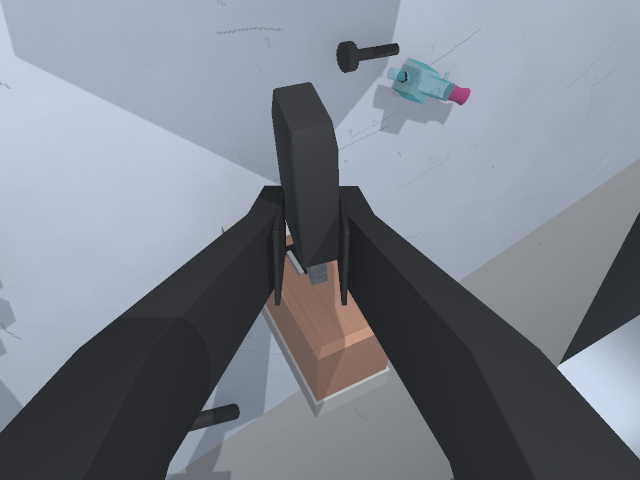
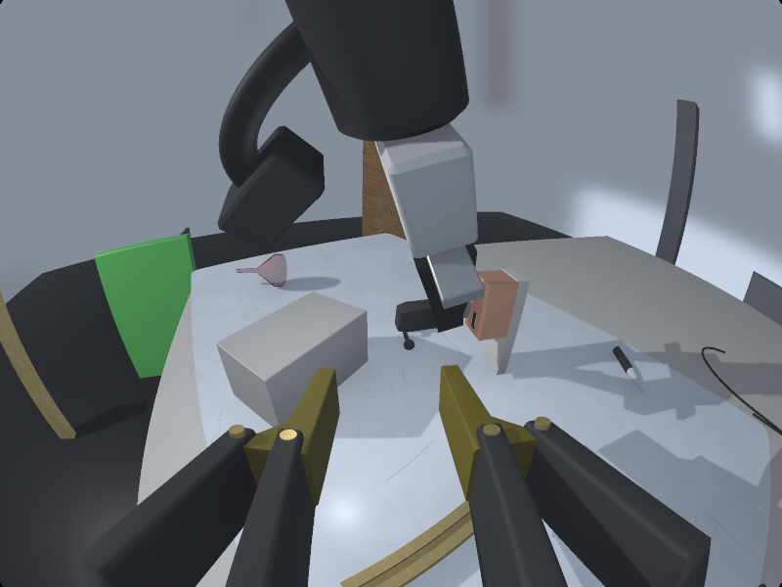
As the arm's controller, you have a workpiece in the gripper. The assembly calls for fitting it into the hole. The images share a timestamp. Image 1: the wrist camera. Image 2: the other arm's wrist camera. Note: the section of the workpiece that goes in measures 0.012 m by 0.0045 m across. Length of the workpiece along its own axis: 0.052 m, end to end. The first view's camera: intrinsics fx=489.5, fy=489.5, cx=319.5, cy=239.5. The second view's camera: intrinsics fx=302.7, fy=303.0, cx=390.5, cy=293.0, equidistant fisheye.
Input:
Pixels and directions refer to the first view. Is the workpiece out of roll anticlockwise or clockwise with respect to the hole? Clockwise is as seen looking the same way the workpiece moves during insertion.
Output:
clockwise
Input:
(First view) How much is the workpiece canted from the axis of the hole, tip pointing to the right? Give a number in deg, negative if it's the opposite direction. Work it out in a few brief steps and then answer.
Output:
Tip at [313, 267]
50 mm back along its center line: [302, 113]
If it were straight, that would be at [315, 110]
The difference has a component of 13.5 px to the left
At about 4.88 px/mm, that's 13.5 / 4.88 = 2.8 mm
Its back end leans asin(2.8 / 50) = 3° that way, so its tip points to the right
Final answer: 3
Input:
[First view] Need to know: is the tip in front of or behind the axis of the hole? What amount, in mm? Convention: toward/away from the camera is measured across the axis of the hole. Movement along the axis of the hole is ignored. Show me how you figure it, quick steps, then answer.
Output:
The first view: tip at [313, 267], hole at [297, 258]
The second view: tip at [468, 309], hole at [474, 320]
Let g be the gap along the axis, d the offset away from the first view's camera, and s the offset to the right in the first view
s ≈ 4.6 mm
In the first view it looks -2.5 mm out along the axis: 0.66 g + 0.75 d - 0.02 s = -2.5
In the second view it looks 3.0 mm out along the axis: 0.89 g + 0.39 d + 0.23 s = 3.0
Solving: g = 5.8 mm, d = -8.4 mm
Final answer: in front, 8.4 mm
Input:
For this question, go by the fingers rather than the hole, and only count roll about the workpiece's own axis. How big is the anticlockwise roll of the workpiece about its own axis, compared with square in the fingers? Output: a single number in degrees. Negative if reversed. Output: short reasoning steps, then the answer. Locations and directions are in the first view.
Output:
Across its tip, its midline runs from [306, 269] to [321, 265]
Square in the fingers, that would run from [305, 267] to [321, 267]
So it's rolled about 16° anticlockwise
Final answer: 16
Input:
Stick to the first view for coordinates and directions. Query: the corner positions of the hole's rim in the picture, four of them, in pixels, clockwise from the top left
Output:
[281, 247], [296, 242], [315, 270], [299, 276]
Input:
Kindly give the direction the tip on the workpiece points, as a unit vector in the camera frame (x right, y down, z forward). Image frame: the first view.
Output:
[0.04, 0.67, 0.74]
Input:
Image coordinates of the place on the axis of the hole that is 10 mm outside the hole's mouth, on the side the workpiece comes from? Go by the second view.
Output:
[461, 321]
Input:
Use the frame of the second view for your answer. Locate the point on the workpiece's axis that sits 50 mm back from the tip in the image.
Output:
[400, 317]
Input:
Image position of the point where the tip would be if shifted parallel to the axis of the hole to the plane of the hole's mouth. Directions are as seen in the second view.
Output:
[475, 308]
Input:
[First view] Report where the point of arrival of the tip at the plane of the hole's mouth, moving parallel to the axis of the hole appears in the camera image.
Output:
[313, 280]
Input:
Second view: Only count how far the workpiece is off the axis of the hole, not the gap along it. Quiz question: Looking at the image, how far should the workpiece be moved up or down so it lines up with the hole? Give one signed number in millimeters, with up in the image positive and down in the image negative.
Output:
-8.3 mm
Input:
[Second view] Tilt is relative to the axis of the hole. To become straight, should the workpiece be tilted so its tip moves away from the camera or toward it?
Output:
It should be tilted so its tip moves toward the camera.
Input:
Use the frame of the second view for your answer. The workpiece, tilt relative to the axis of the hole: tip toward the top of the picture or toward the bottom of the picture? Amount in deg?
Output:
up, 2°
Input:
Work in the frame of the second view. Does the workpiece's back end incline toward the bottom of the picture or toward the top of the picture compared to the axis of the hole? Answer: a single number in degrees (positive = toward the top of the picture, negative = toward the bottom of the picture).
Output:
-2
